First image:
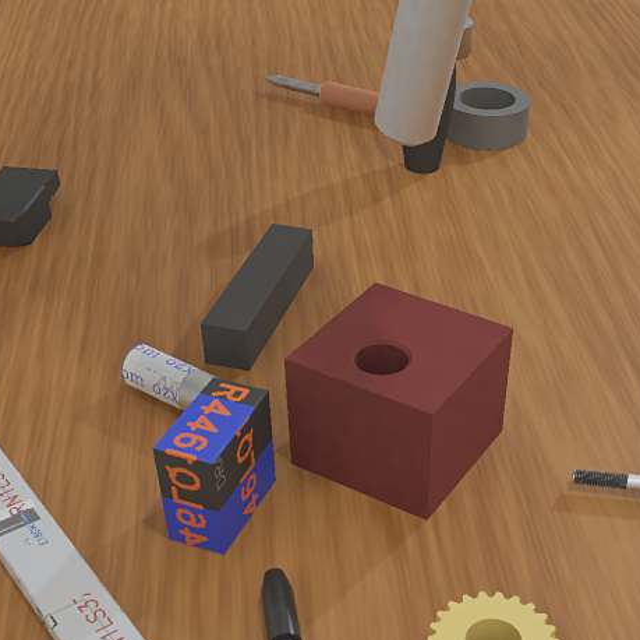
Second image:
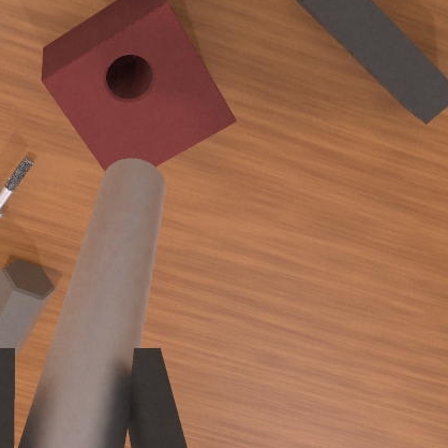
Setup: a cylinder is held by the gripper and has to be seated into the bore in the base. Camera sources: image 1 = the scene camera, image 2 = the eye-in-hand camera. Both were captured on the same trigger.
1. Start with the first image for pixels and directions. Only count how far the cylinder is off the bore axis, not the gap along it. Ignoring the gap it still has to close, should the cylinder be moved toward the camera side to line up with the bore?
No
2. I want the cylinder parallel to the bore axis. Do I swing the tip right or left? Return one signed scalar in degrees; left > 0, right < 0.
-11
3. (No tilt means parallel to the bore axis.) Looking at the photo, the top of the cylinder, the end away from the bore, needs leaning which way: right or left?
left
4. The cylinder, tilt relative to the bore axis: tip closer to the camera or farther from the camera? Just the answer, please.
farther
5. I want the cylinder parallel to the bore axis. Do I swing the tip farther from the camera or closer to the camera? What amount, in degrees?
closer, 10°
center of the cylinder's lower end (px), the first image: (403, 131)
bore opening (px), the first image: (381, 356)
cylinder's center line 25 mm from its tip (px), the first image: (427, 32)
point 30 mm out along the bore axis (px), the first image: (382, 263)
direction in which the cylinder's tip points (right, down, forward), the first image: [-0.21, 0.60, 0.77]
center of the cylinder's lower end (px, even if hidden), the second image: (134, 180)
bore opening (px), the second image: (129, 78)
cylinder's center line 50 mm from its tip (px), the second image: (98, 334)
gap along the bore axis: 68 mm
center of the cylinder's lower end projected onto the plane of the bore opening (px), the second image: (112, 85)
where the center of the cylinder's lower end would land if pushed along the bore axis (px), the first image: (398, 365)
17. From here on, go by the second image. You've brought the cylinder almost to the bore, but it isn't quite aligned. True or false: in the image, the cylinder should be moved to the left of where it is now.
False
